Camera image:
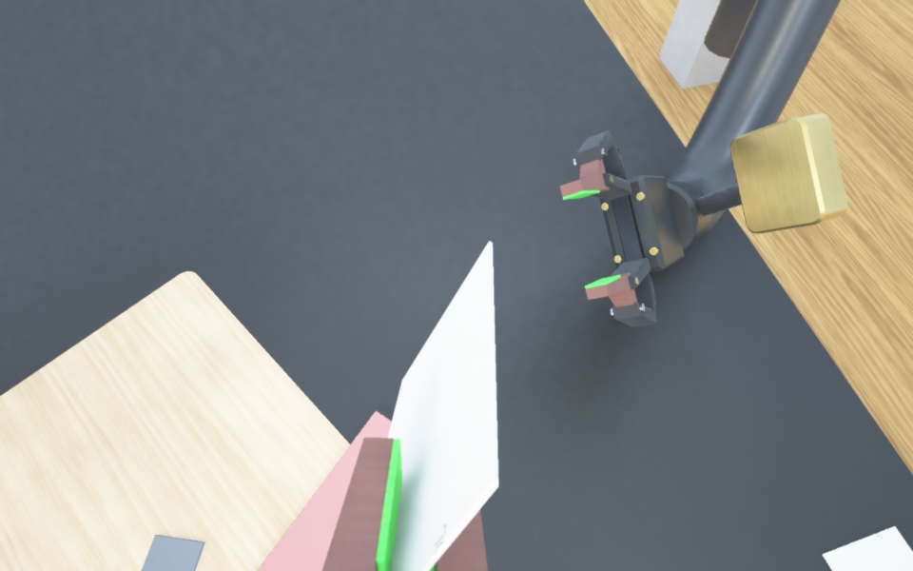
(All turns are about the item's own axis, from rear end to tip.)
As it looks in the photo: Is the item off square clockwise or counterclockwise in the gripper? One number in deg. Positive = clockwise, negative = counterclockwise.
28
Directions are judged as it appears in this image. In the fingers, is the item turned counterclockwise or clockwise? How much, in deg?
clockwise, 28 deg
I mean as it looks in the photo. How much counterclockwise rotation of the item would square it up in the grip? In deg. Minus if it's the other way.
28
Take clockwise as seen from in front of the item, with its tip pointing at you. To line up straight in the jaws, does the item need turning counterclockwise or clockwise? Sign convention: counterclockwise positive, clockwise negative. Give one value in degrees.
-28
